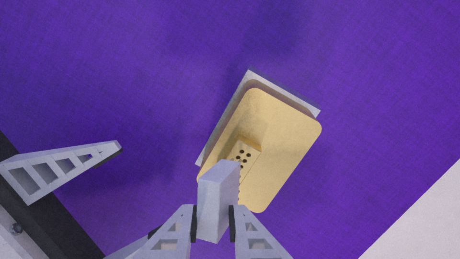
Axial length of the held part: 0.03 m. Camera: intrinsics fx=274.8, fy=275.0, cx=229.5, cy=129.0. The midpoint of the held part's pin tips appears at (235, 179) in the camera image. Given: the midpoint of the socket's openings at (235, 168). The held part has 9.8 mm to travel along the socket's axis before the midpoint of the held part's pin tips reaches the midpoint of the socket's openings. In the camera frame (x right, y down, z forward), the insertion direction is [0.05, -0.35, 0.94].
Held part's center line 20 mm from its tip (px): (218, 198)
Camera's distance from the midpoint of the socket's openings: 13.0 cm
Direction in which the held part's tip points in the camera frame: [0.32, -0.19, 0.93]
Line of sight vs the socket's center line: 29°
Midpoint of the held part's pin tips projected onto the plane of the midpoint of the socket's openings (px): (235, 168)
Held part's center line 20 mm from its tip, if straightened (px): (233, 207)
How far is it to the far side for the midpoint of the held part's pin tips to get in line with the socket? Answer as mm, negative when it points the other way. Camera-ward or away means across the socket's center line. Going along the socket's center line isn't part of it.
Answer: 0
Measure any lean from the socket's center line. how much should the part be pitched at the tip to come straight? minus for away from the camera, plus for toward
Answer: +8°
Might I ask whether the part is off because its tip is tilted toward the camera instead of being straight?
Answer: No
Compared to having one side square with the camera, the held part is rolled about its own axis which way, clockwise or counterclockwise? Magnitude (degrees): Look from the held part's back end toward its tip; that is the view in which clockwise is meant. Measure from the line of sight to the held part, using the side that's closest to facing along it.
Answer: 33° counterclockwise
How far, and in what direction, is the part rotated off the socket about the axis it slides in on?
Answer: 27 degrees counterclockwise
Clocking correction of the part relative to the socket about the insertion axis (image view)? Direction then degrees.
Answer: CW 27 deg
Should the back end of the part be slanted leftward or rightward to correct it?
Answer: It should be slanted rightward.
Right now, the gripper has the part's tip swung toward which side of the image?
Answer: Right
